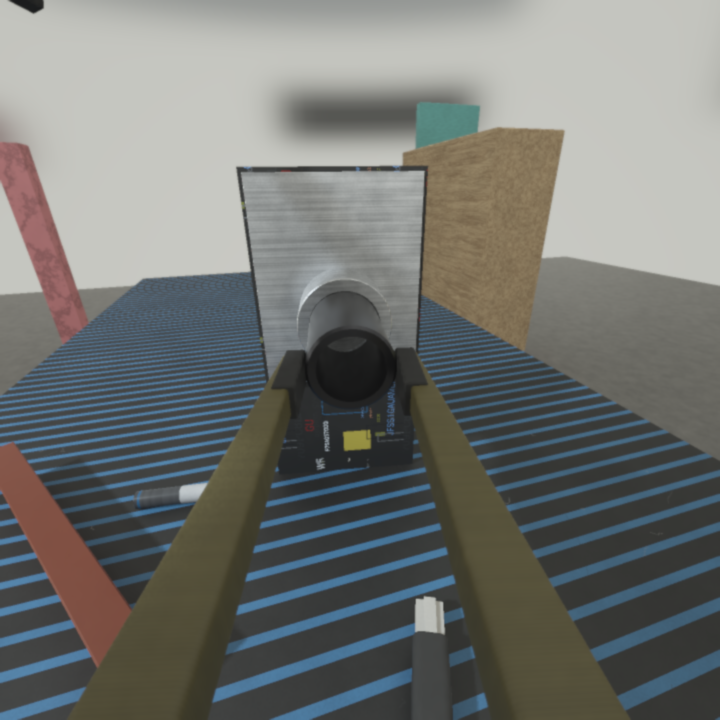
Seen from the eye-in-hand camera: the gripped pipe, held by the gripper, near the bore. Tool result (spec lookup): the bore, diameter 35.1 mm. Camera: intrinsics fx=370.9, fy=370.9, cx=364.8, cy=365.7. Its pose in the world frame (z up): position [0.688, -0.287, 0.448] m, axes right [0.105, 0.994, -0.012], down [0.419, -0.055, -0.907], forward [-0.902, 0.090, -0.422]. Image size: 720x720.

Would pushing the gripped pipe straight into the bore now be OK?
Yes. It's lined up and straight, so push it straight in.
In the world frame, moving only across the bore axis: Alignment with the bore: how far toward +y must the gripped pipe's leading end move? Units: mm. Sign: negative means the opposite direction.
0
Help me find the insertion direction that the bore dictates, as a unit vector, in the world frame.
[-1.00, 0.00, 0.00]
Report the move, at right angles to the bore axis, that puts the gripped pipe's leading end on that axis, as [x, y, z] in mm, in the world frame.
[0.0, 0.3, 0.1]
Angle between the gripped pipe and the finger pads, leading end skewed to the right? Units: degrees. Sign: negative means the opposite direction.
-4
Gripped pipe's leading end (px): [344, 326]
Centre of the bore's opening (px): [345, 326]
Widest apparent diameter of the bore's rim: 72 px
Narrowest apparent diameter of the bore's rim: 68 px
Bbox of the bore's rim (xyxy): [308, 291, 380, 359]
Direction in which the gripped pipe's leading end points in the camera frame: [-0.10, -0.41, 0.90]
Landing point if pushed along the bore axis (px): [344, 326]
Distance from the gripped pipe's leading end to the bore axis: 0 mm
